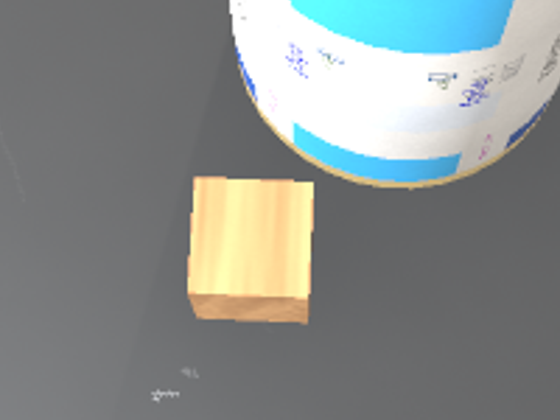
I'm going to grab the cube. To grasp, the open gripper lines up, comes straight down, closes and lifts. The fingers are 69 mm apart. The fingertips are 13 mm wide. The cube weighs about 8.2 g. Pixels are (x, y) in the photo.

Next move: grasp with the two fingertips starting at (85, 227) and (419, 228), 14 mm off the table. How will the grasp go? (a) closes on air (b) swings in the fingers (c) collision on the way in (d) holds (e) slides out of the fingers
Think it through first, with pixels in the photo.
Way in: clear.
The fingers overlap it by 10 mm from their tips.
Width at the pads: 23 mm
Once gripped, the pads press on it head-on.
Weight: about 8.2 g
Center of mass: (253, 252), 5 mm horizontally from the middle of where it's gripped
The pads can hold that.
Answer: d
